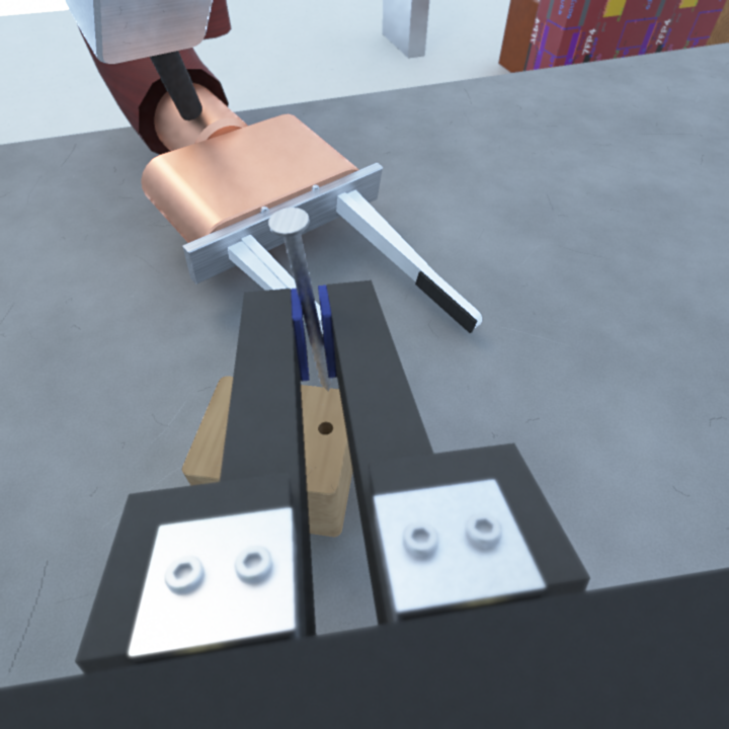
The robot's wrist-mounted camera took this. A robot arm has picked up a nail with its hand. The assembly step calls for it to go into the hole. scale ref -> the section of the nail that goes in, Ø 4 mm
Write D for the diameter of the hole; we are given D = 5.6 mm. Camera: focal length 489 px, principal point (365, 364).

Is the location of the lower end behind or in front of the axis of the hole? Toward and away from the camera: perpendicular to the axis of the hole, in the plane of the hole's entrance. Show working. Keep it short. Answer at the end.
Lower end at (328, 390), hole at (325, 428)
Gap along the axis ≈ 18.6 mm
Pushed straight in, it lands at (330, 421)
Its miss has a component of 6.6 px away from the viewer
Scale that way ≈ 2.33 px/mm
Offset = 6.6 / 2.33 = 2.8 mm
=> behind

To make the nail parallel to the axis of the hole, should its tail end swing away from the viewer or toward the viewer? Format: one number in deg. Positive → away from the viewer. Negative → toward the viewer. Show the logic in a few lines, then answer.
Lower end at (328, 390)
50 mm back along its center line: (303, 282)
If it were straight, that would be at (317, 274)
The difference has a component of 6.5 px toward the viewer
At about 2.57 px/mm, that's 6.5 / 2.57 = 2.5 mm
Its tail end leans asin(2.5 / 50) = 3° that way, so its lower end points away from the viewer
=> 3

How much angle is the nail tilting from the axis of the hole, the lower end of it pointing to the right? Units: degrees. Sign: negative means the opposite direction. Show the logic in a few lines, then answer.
Lower end at (328, 390)
50 mm back along its center line: (303, 282)
If it were straight, that would be at (317, 274)
The difference has a component of 15.0 px to the left
At about 3.94 px/mm, that's 15.0 / 3.94 = 3.8 mm
Its tail end leans asin(3.8 / 50) = 4° that way, so its lower end points to the right
=> 4

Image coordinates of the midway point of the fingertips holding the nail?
(312, 317)

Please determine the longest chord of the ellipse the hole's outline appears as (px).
16 px

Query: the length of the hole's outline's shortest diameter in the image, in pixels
13 px

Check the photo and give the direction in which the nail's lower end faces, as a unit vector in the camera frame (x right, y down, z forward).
[0.07, 0.59, 0.81]

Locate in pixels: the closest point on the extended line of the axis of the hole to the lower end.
(322, 398)
